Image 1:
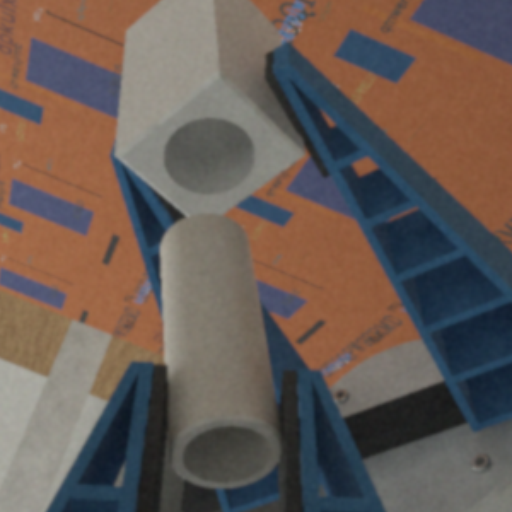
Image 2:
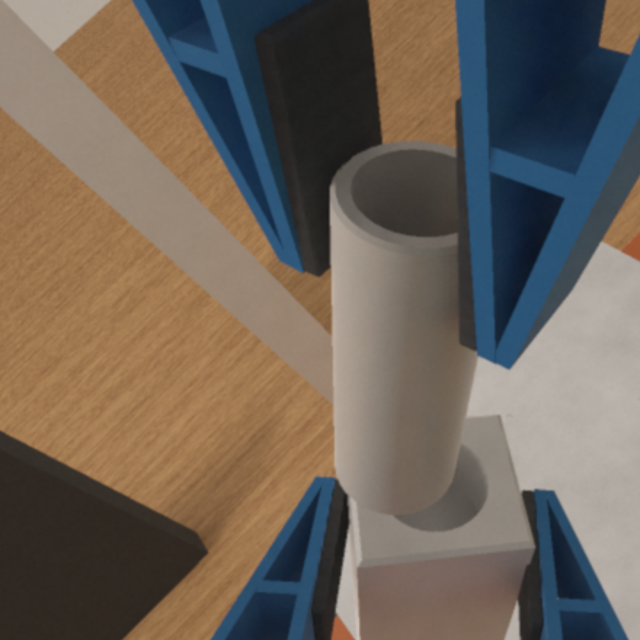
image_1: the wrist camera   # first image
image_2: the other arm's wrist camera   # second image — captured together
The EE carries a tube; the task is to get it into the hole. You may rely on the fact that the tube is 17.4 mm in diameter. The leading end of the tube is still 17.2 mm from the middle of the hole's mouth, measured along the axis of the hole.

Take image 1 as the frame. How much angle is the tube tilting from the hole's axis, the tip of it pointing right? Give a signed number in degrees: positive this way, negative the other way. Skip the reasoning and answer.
-2
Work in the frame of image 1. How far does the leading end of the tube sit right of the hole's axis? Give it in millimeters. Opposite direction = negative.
-1.8
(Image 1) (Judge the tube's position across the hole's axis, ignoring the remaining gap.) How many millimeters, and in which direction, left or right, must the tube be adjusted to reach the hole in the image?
1.8 mm, right
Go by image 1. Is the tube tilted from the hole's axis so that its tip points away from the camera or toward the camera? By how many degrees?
0°
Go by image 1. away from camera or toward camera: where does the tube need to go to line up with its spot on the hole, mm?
toward camera, 9.7 mm
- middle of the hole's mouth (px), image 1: (209, 157)
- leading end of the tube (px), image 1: (205, 248)
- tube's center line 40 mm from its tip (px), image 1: (222, 410)
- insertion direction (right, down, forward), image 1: [-0.04, -0.60, 0.80]
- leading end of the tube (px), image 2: (395, 460)
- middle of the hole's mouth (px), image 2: (433, 481)
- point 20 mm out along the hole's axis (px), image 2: (441, 409)
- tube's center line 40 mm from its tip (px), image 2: (414, 256)
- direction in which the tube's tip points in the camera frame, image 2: [-0.08, 0.65, 0.75]
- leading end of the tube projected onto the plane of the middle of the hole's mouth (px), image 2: (393, 520)
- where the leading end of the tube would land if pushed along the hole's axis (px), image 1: (202, 196)
